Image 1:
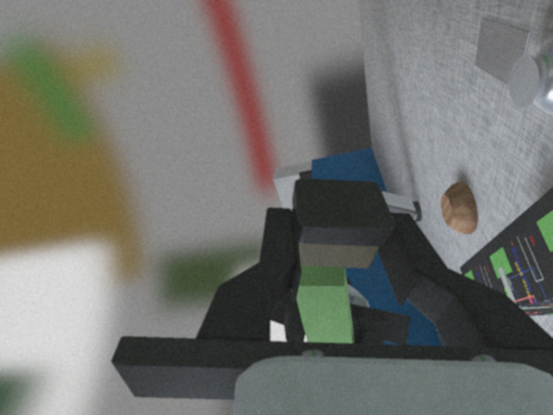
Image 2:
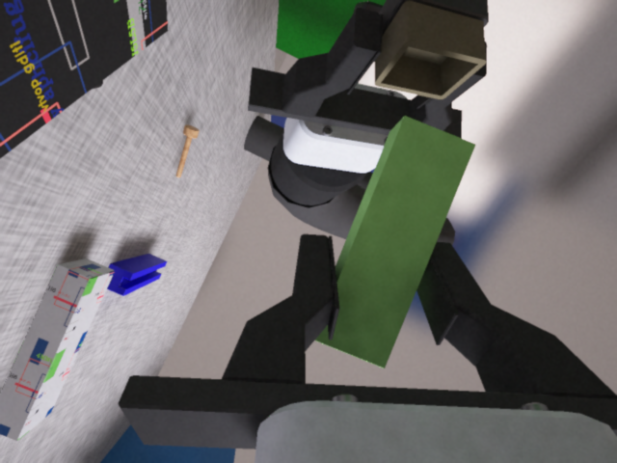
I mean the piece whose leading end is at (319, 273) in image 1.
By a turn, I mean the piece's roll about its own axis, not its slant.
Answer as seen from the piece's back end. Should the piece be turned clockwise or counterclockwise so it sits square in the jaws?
Clockwise
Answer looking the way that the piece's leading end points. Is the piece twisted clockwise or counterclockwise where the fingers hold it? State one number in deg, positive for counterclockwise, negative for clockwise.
2
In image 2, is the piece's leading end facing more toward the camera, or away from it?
Away
